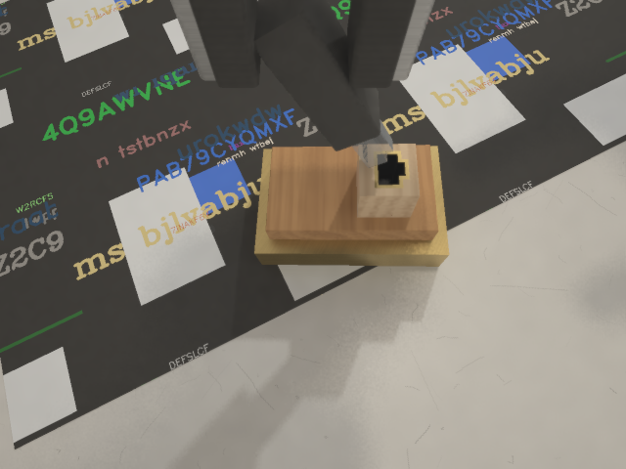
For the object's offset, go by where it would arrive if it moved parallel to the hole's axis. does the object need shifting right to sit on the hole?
yes
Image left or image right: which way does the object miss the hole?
Image left
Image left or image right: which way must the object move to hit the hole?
Image right
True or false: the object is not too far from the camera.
False
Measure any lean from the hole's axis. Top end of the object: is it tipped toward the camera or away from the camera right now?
away
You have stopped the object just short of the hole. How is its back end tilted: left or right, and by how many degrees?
Left, 28.7°
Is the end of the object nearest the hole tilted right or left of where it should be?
right
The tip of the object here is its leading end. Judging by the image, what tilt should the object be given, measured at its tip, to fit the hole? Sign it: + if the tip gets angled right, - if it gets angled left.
-28.7°
